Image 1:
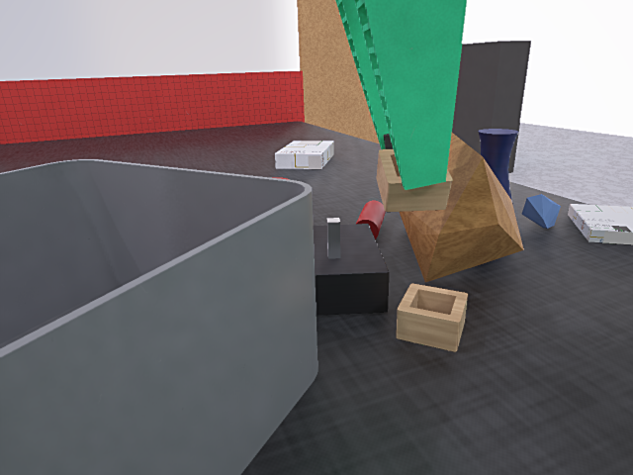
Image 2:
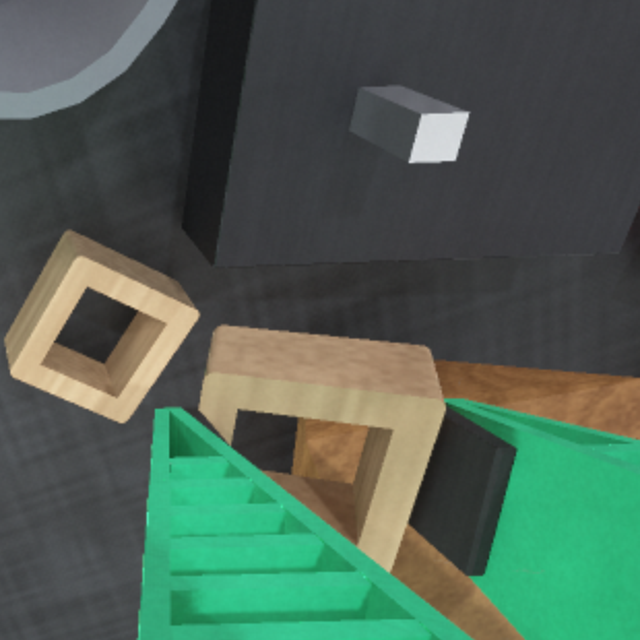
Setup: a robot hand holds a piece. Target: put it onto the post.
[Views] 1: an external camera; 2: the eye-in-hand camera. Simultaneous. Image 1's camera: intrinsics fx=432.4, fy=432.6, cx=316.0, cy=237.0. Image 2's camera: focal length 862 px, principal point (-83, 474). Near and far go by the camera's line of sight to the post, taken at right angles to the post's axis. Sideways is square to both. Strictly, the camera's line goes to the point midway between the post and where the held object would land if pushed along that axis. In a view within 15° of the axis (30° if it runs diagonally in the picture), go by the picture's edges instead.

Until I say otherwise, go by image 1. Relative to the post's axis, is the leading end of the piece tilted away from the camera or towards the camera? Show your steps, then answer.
If it were straight, the piece would be seen about 74° from end-on
It's seen about 55° from end-on
Its rear end leans 74 - 55 = 19° towards the camera, so its leading end points away from the camera
Final answer: Away
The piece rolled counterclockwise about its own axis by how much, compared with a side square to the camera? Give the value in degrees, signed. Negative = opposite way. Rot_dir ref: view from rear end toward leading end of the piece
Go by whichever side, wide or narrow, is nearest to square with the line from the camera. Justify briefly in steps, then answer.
Across its leading end, its midline runs from (380, 194) to (438, 191)
Square to the camera, that would run from (380, 189) to (439, 196)
So it's rolled about 17° counterclockwise
Final answer: +17
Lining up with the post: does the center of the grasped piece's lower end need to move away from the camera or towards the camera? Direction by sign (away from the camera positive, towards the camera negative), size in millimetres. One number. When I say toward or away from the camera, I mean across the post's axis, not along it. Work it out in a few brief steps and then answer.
Image 1: leading end at (409, 193), post at (333, 220)
Image 2: leading end at (299, 421), post at (438, 137)
Let g be the gap along the axis, d the offset away from image 1's camera, and s the offset to the right in image 1
s ≈ 37.6 mm
In image 1 it looks 12.2 mm out along the axis: 0.94 g + 0.33 d - 0.03 s = 12.2
In image 2 it looks 6.5 mm out along the axis: 0.52 g + 0.83 d + 0.21 s = 6.5
Solving: g = 18.9 mm, d = -13.5 mm
Final answer: +13.5
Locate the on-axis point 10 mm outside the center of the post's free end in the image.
(333, 201)
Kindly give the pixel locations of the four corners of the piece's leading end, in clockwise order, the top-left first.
(375, 177), (431, 175), (446, 210), (384, 212)
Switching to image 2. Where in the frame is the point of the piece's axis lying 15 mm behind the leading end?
(298, 475)
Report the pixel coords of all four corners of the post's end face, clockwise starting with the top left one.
(421, 114), (469, 112), (455, 160), (408, 162)
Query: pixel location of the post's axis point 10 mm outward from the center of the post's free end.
(476, 155)
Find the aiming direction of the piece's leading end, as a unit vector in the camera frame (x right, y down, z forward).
[0.35, -0.53, 0.77]
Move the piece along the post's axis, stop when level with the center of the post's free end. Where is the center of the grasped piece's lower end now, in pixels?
(257, 364)
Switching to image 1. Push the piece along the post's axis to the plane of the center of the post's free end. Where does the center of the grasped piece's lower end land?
(407, 230)
